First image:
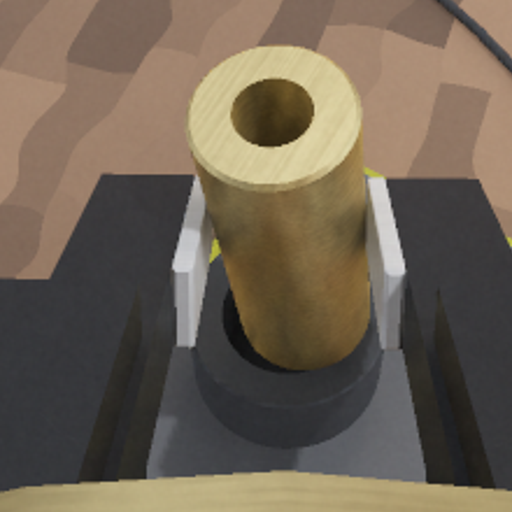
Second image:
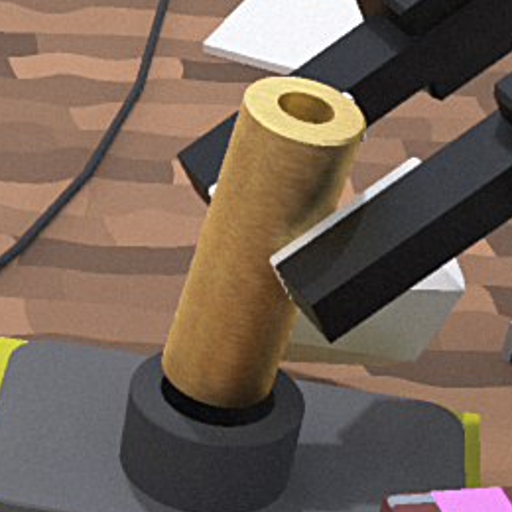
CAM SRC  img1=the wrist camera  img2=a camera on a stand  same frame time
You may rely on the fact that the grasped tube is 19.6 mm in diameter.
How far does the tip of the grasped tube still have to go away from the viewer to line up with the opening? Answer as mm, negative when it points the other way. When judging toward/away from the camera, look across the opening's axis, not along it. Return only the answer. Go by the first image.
0.5
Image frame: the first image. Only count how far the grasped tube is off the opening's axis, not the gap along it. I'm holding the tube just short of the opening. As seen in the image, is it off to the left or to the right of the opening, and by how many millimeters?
To the right, 2.6 mm
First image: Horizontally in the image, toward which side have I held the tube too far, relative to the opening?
The right.
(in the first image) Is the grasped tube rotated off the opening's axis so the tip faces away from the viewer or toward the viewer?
away
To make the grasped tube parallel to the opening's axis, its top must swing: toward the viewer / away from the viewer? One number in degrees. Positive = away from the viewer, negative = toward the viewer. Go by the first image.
4.8
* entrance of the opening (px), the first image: [287, 312]
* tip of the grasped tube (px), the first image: [305, 307]
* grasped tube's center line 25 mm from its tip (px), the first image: [292, 229]
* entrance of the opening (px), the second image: [217, 392]
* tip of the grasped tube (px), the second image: [216, 371]
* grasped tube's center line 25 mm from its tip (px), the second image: [257, 252]
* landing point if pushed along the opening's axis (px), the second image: [214, 384]
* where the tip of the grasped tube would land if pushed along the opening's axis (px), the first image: [304, 316]
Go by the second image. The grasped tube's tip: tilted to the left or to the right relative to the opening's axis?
left
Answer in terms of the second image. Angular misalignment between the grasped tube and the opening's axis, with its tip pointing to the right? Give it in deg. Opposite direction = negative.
-6.7
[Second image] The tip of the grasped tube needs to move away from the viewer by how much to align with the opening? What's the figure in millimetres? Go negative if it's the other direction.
-2.5
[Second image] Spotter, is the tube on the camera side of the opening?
No
